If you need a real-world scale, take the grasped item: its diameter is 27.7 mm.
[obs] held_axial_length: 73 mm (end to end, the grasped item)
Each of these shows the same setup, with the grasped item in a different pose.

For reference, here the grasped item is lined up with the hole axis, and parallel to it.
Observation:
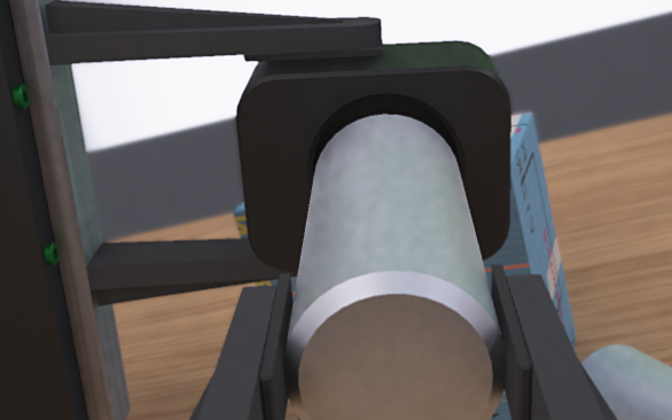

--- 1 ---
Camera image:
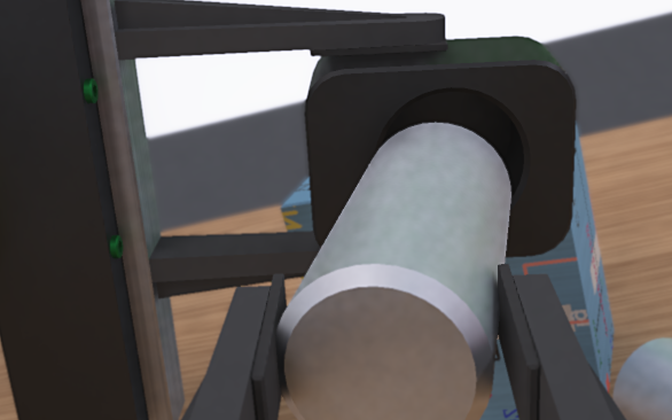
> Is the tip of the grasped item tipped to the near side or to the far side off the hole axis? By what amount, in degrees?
Far side, 4 degrees
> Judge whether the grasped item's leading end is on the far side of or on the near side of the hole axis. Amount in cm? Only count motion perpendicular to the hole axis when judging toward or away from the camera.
Far side, 0.11 cm
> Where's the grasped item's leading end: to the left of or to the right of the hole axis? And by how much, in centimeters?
Left, 0.37 cm
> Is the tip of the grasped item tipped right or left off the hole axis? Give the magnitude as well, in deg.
Right, 9 degrees
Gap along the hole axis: 1.03 cm

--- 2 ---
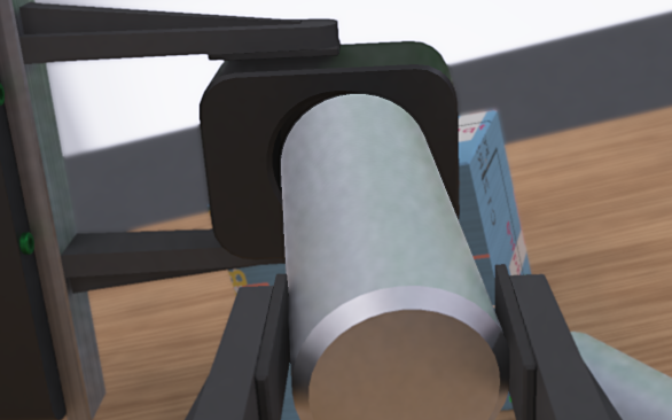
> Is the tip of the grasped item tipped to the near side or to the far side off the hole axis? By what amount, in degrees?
Near side, 4 degrees
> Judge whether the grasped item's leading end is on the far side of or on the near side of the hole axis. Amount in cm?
Near side, 0.68 cm
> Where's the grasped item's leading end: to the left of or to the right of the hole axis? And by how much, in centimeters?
Right, 0.25 cm
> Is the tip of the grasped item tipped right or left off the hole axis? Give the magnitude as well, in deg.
Left, 6 degrees
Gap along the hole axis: 1.80 cm

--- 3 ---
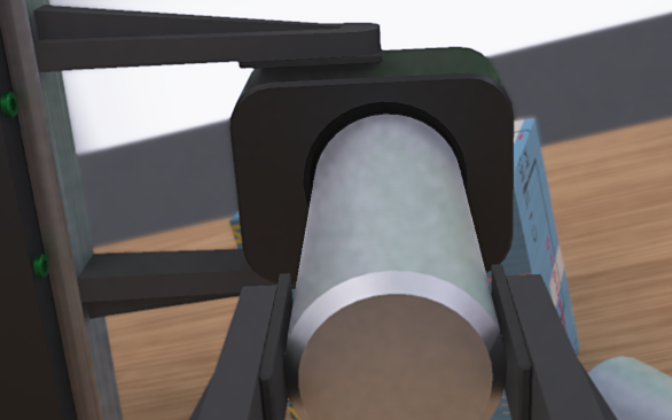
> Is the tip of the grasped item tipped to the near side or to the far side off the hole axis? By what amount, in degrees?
0 degrees
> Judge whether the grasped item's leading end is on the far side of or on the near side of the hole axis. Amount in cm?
0.00 cm
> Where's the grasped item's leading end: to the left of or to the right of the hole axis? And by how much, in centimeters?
Right, 0.04 cm
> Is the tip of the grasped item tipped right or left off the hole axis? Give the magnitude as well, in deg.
0 degrees
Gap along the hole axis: 0.02 cm

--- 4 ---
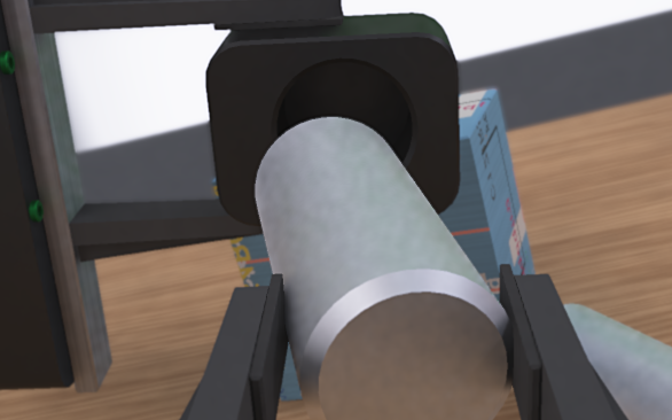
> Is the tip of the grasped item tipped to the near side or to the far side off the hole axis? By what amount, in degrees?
Far side, 2 degrees
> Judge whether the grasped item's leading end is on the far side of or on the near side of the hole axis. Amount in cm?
Far side, 0.33 cm
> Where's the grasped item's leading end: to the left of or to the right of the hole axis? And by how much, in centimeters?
Left, 0.22 cm
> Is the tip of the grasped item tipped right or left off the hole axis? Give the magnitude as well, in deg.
Left, 11 degrees
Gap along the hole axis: 2.56 cm

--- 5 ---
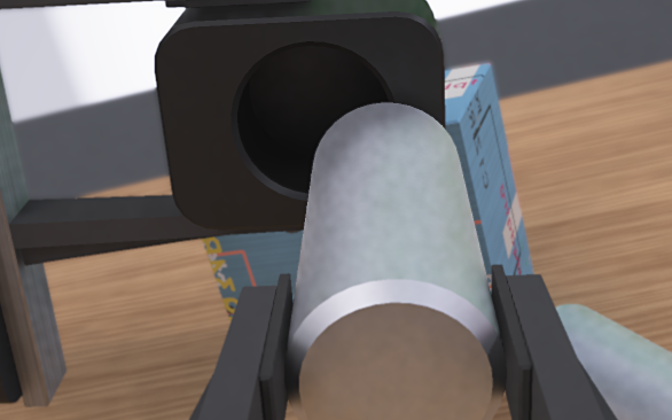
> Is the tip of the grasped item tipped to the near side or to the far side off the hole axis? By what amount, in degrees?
0 degrees
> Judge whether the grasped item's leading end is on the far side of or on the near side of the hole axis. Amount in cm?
Far side, 0.79 cm
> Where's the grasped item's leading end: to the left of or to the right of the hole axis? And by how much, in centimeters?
Right, 1.39 cm
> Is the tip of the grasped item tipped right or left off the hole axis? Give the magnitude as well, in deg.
0 degrees
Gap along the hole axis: 0.12 cm

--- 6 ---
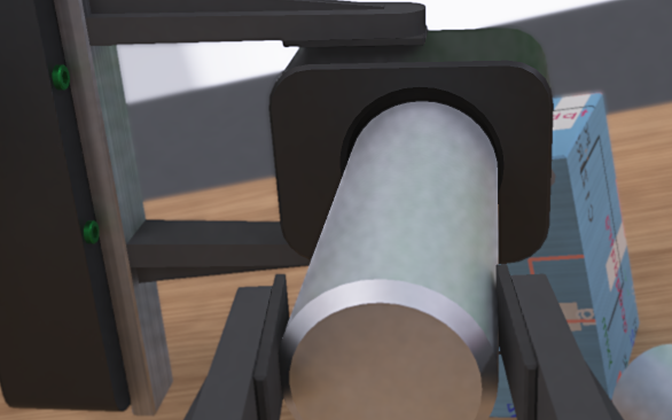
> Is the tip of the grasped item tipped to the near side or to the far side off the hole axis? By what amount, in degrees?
0 degrees
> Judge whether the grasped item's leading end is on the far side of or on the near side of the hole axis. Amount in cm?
Near side, 0.02 cm
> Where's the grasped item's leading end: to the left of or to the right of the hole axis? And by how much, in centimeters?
Right, 0.05 cm
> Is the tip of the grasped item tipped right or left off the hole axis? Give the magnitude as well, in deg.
0 degrees
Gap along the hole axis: 0.15 cm

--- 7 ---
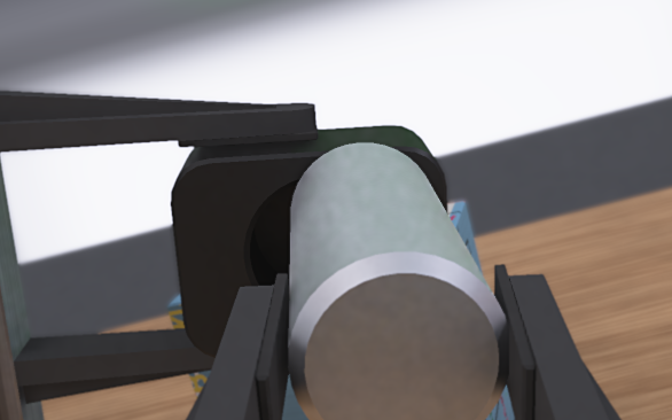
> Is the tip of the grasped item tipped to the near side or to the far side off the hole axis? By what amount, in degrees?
0 degrees
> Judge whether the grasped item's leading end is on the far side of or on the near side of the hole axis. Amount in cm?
Near side, 0.70 cm
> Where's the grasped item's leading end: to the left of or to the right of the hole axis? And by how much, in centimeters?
Right, 0.87 cm
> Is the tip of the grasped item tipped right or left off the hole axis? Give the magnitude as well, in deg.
0 degrees
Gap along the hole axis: 0.03 cm
